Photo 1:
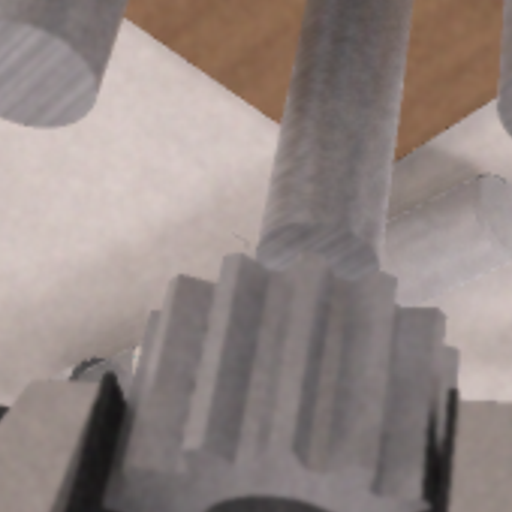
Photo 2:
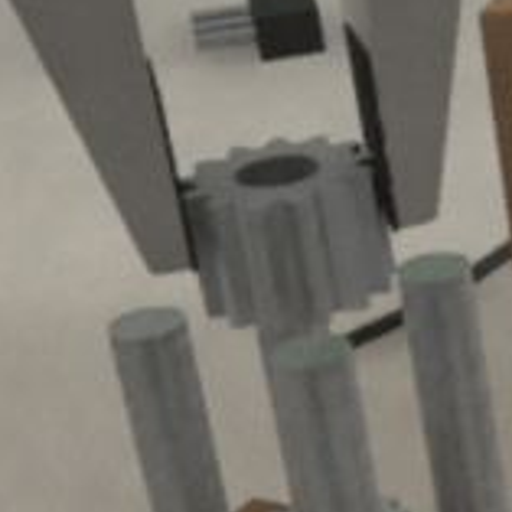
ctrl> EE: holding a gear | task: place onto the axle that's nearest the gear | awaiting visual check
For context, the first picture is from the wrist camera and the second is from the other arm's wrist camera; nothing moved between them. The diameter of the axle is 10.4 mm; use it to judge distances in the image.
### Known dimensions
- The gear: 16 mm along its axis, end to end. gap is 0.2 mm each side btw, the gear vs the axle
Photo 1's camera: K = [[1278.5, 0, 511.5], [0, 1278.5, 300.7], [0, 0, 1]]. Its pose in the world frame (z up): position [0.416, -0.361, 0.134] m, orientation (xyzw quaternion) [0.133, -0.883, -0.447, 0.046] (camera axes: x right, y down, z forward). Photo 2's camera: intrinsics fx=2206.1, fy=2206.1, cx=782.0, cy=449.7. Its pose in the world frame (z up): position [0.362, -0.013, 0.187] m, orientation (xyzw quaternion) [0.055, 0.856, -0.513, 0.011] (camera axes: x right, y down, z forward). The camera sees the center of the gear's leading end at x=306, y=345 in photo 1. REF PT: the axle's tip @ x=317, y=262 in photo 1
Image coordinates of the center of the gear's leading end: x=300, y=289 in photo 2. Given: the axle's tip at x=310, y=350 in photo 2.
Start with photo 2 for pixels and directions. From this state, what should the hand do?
It's lined up and straight, so guide it straight on.
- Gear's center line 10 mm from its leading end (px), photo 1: x=288, y=455
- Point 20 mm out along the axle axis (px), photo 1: x=283, y=472
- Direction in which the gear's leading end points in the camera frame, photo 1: [0.04, -0.81, 0.59]
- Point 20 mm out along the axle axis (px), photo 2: x=282, y=206
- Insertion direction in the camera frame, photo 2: [0.08, 0.88, 0.47]
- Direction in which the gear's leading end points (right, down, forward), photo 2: [0.07, 0.87, 0.48]
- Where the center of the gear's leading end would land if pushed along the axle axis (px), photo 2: x=312, y=349
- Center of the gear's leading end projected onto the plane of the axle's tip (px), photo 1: x=319, y=262
